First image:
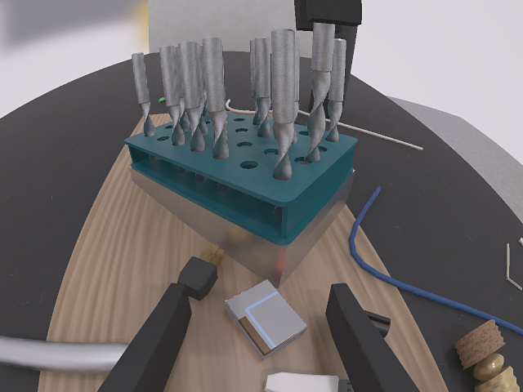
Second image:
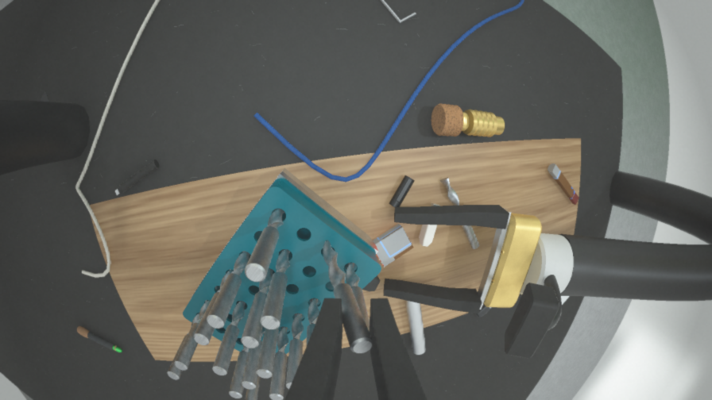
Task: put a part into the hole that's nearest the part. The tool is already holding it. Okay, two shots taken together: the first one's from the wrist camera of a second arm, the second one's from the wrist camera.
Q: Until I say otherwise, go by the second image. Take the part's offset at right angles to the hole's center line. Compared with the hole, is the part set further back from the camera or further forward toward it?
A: Further forward
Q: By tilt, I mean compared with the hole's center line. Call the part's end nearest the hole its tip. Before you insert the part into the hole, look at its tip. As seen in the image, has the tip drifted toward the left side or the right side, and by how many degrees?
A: The left side, 7.6 degrees
